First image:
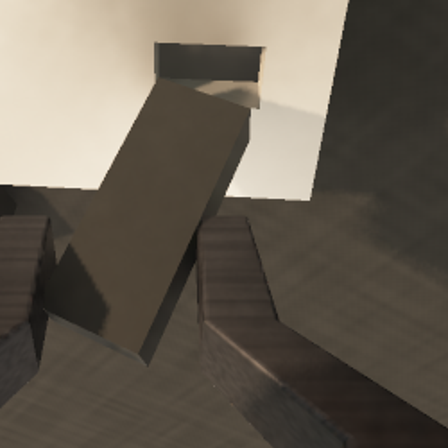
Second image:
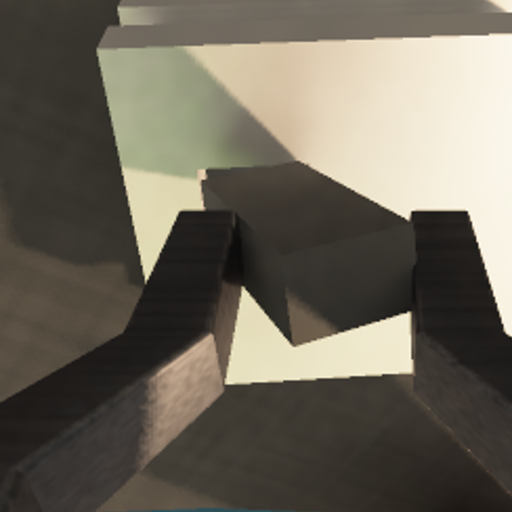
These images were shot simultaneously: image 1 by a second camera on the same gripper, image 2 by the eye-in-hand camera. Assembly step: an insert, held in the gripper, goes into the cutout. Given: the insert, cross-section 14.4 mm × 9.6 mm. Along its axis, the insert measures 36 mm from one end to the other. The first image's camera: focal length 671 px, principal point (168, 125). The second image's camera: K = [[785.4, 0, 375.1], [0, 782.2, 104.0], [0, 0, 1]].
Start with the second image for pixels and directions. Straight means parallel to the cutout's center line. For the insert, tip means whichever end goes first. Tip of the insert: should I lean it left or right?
Right.
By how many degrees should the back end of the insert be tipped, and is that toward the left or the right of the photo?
17°, toward the left.
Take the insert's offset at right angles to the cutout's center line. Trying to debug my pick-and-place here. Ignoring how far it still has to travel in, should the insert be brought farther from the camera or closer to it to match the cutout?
Farther
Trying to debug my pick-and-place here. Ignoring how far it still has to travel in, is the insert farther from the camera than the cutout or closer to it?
Closer
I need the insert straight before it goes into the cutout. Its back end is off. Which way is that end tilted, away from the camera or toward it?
Toward the camera.
